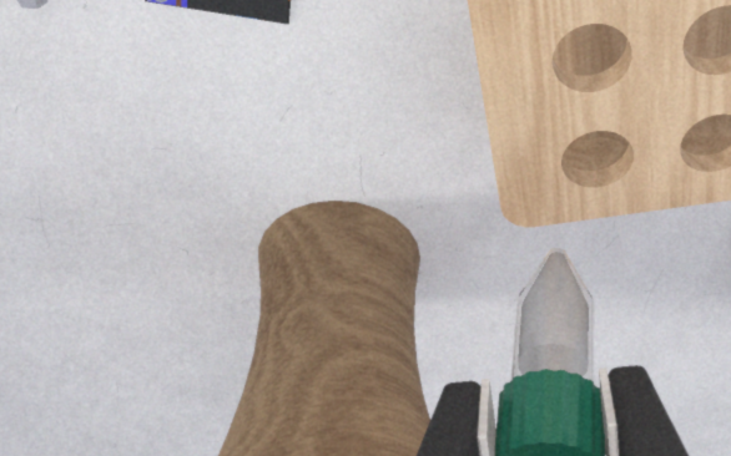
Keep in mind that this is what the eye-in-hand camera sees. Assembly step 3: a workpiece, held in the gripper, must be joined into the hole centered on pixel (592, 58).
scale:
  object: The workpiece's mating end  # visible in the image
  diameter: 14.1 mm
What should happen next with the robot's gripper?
Tilt the workpiece's rear end 8° to the right, pivoting on its tip. Move the workpiece 13.4 mm to the right and 23.8 mm toward the viewer. Then push it straight in.
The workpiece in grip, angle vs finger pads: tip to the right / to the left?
right
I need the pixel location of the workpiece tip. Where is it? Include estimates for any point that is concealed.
[557, 254]
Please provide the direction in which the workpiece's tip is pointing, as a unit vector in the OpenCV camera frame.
[0.04, -0.76, 0.65]
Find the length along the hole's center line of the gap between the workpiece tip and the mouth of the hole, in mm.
24.3
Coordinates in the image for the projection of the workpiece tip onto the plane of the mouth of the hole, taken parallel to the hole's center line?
[543, 169]
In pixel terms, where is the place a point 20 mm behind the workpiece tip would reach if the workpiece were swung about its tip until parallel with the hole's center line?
[570, 336]
